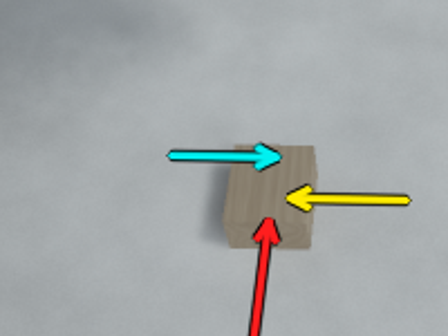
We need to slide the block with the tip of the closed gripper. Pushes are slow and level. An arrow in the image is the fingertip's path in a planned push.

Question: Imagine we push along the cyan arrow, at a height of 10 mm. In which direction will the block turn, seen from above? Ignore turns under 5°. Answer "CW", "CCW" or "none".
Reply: CW
